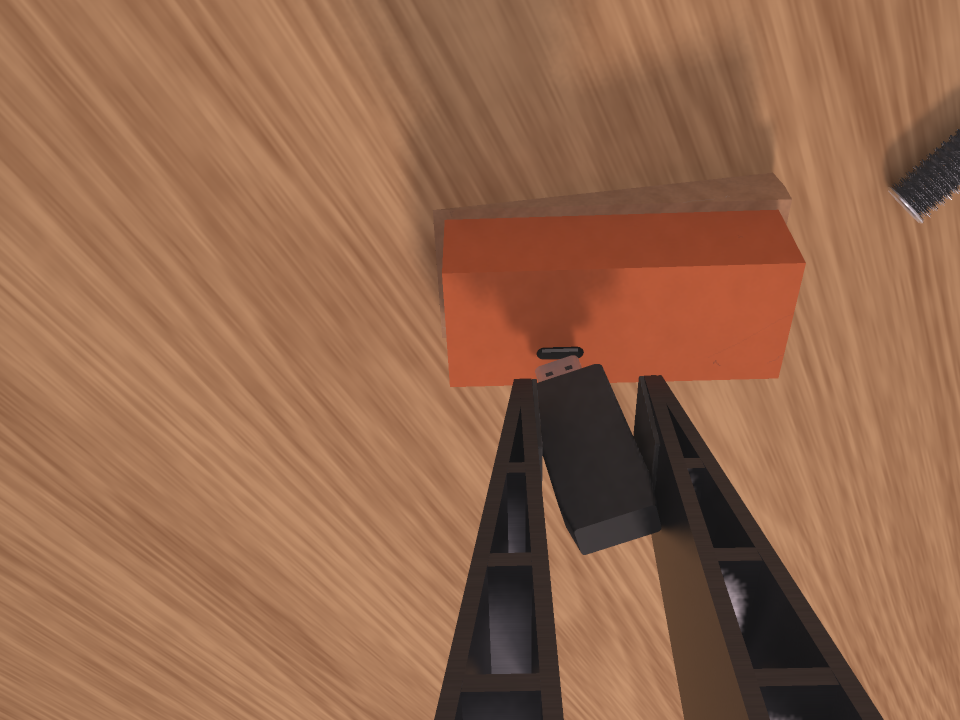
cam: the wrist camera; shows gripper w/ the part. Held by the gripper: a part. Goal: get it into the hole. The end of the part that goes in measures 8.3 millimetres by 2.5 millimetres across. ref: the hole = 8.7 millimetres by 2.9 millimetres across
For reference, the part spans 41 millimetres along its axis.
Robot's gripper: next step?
Swing the part's rear end 9° left, pivoting on its leading end. Turn it 14° clockwise, as seen from its rear end. Move the part 1 mm right and 1 mm toward the camera. Then slide it straight in.
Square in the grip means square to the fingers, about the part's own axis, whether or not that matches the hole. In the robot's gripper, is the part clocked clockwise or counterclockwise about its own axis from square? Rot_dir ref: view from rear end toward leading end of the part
Counterclockwise
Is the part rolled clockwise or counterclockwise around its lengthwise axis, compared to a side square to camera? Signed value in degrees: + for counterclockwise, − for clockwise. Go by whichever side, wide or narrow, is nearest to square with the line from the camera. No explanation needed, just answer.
-3
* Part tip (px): (556, 365)
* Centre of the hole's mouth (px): (560, 353)
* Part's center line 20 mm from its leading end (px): (583, 437)
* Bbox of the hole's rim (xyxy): [536, 346, 583, 359]
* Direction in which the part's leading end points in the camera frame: [-0.15, -0.59, 0.79]
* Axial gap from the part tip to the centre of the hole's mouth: 2 mm
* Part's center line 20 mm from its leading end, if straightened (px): (564, 442)
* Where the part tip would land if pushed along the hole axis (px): (555, 358)
